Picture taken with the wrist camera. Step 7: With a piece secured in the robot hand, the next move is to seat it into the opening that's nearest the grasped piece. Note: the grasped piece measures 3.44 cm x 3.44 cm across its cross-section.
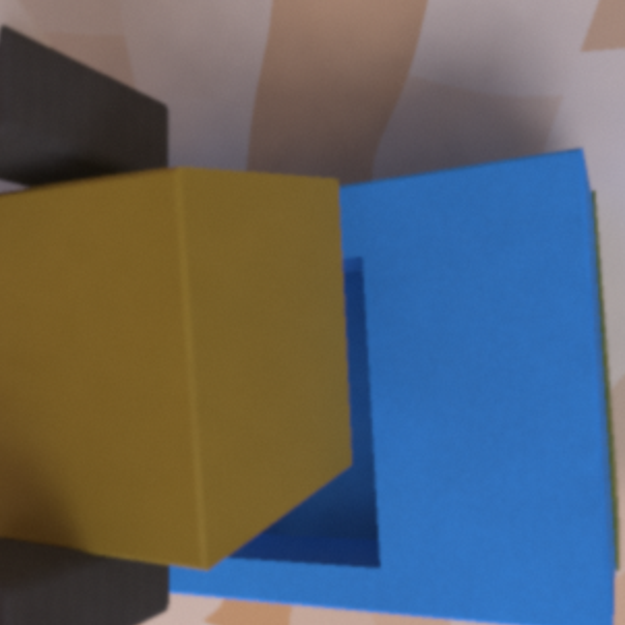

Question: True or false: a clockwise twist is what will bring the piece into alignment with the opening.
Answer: False
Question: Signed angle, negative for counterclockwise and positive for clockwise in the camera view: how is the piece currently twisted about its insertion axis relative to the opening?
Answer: 3°
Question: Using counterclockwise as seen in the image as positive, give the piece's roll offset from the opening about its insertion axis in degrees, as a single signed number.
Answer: -3
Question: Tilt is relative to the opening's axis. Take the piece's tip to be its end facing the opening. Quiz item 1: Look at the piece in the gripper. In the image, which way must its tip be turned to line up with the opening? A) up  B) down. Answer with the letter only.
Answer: B
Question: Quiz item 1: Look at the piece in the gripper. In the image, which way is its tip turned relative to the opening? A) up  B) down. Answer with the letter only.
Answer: A
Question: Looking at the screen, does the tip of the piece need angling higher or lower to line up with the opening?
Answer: Lower
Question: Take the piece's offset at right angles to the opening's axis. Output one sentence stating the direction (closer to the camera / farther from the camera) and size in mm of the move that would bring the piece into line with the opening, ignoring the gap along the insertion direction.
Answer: Move it 3.7 mm farther from the camera.
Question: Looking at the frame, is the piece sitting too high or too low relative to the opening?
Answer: Too high
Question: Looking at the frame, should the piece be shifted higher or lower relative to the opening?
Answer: Lower
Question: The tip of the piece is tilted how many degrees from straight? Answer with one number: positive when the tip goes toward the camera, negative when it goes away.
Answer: +4°
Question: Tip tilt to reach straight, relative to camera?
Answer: 4° away from the camera.
